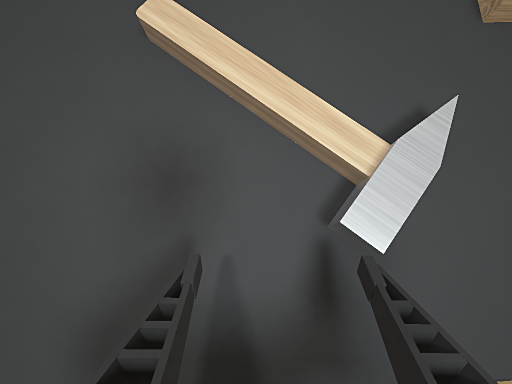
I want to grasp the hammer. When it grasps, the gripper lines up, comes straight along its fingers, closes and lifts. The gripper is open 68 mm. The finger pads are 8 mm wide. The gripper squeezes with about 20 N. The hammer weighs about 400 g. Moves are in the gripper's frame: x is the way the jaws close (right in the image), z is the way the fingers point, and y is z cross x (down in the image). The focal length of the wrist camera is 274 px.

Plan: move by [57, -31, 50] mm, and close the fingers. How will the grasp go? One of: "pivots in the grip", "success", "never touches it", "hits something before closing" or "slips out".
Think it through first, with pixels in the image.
Open fingertips: [320, 150] and [449, 151]
Their height above the table: 20 mm
Way in: clear.
The fingers overlap it by 10 mm from their tips.
They meet a corner or a slope.
That's too steep for friction to hold.
Answer: slips out

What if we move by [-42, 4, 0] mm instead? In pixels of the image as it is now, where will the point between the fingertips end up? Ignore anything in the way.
[184, 268]

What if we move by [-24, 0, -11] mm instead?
[221, 281]

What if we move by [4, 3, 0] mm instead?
[288, 267]

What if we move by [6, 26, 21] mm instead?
[285, 267]

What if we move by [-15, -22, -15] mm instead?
[244, 248]

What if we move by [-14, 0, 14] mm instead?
[248, 240]
